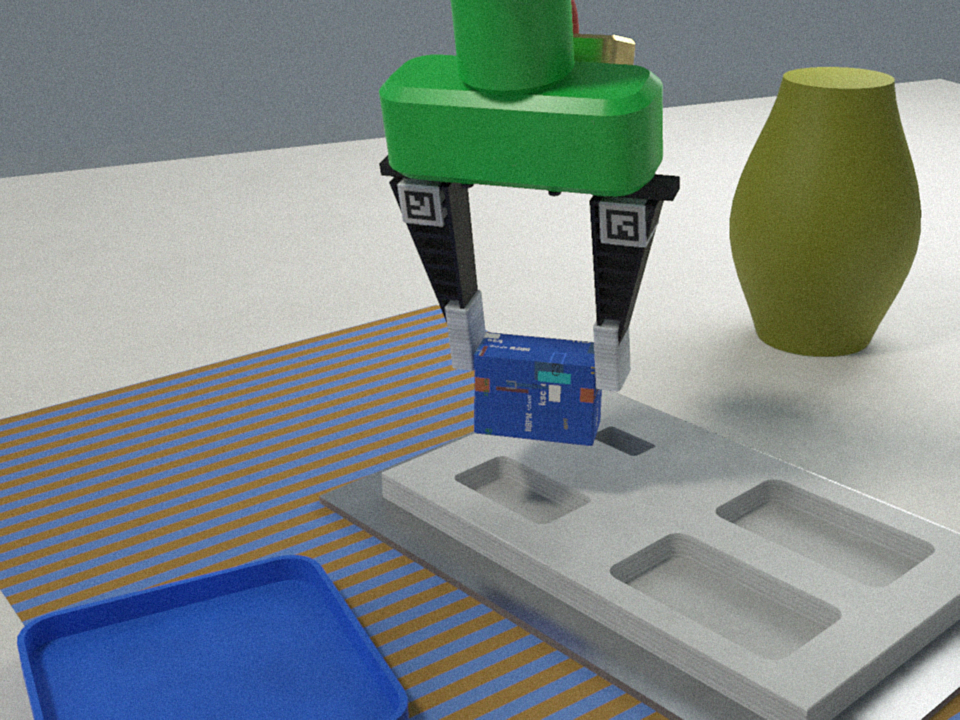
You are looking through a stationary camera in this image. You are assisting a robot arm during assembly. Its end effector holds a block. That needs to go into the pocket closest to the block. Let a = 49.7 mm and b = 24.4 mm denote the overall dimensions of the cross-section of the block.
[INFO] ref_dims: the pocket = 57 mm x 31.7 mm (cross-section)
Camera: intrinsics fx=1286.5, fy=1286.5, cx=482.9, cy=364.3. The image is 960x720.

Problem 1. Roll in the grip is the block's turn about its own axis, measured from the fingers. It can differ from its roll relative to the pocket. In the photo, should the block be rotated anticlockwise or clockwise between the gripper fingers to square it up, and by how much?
It should be rotated 9° clockwise between the fingers.
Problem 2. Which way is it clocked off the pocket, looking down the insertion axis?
Counterclockwise
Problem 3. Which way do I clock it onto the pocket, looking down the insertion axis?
Clockwise
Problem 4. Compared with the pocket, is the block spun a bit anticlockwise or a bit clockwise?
anticlockwise
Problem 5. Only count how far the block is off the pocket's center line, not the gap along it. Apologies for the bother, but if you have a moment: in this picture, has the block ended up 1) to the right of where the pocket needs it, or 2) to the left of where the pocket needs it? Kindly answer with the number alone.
1
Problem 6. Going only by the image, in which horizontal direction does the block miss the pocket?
Rightward
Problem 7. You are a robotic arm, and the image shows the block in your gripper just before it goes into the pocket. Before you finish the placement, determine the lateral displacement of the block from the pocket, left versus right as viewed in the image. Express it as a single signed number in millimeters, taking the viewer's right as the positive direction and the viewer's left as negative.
+7 mm
